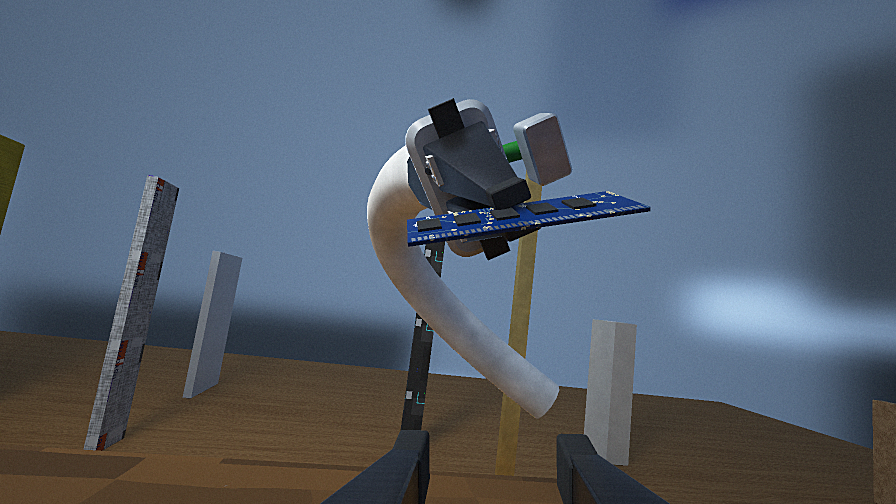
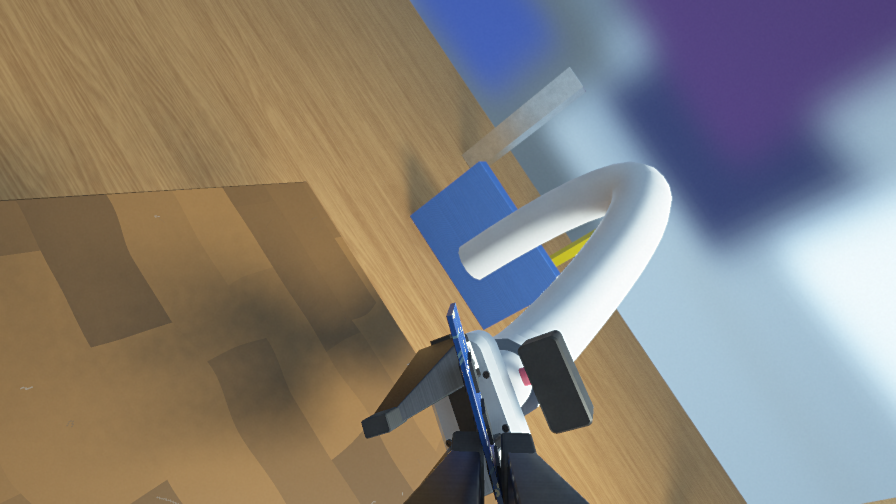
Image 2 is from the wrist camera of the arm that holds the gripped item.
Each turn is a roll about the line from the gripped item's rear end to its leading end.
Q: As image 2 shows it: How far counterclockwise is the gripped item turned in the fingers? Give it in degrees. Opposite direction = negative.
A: +15
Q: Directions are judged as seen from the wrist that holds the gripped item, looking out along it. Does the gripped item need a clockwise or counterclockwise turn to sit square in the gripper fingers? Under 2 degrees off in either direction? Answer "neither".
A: Clockwise
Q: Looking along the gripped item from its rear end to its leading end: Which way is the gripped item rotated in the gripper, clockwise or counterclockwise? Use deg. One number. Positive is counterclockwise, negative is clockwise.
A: +15
